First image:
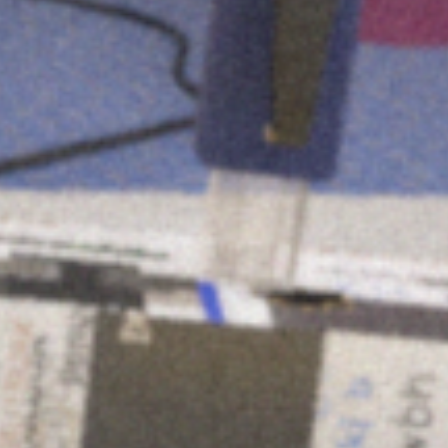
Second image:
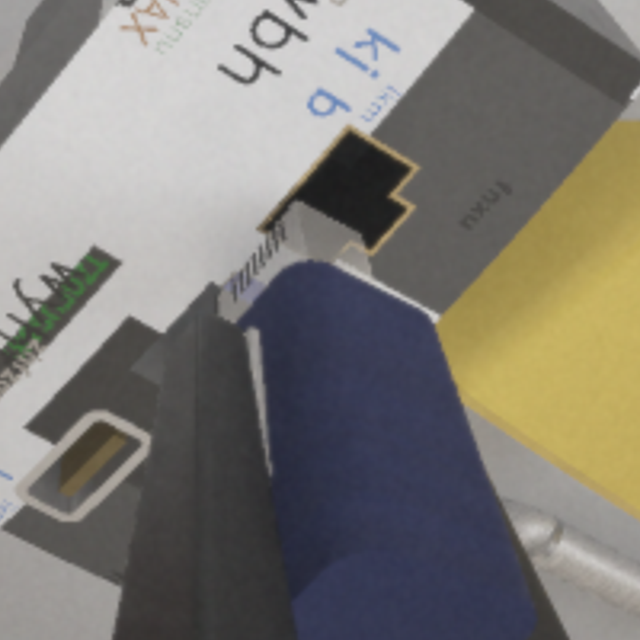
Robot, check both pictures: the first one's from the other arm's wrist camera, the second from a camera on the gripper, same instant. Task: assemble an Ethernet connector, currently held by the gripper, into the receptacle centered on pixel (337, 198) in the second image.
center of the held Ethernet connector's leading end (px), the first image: (244, 280)
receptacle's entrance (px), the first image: (299, 294)
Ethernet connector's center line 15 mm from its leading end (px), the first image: (261, 165)
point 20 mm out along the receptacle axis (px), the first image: (318, 141)
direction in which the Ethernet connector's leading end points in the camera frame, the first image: [-0.14, 0.98, 0.12]
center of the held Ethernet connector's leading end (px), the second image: (288, 264)
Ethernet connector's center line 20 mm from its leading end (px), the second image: (313, 402)
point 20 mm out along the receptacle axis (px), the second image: (368, 333)
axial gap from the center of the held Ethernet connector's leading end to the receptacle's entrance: 1.2 mm
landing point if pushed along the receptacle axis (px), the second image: (287, 257)
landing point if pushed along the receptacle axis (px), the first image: (243, 289)
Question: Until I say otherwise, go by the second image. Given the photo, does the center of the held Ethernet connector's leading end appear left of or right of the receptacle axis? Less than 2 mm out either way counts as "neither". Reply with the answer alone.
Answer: left
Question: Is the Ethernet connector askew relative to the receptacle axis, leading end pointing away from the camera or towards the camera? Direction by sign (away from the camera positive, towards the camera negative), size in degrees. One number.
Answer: +1
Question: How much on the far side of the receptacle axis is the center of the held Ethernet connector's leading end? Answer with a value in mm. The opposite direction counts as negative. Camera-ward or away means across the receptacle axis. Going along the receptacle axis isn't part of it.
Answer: +5.1
